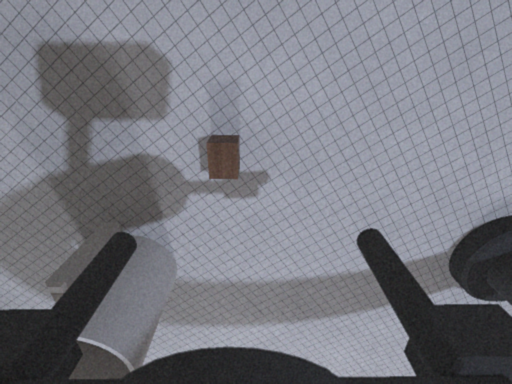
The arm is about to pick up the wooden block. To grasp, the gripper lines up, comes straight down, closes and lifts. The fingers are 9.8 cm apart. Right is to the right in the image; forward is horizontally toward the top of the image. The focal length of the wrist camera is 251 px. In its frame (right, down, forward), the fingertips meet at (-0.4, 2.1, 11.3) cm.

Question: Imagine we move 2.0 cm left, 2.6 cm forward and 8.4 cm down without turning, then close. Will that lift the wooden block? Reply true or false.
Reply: false

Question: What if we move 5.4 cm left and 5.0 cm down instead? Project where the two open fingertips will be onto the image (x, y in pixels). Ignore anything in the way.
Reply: (85, 190) and (240, 188)

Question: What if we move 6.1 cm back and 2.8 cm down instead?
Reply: (175, 287) and (323, 286)

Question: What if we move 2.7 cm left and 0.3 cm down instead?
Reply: (83, 235) and (294, 232)

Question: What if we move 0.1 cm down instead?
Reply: (139, 238) and (354, 235)

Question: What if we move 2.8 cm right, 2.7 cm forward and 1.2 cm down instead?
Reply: (198, 174) and (419, 170)

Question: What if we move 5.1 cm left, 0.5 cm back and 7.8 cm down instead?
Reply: (115, 180) and (247, 177)

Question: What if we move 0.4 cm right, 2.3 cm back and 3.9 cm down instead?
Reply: (178, 230) and (333, 228)

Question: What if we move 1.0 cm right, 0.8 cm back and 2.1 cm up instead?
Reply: (145, 289) and (397, 286)
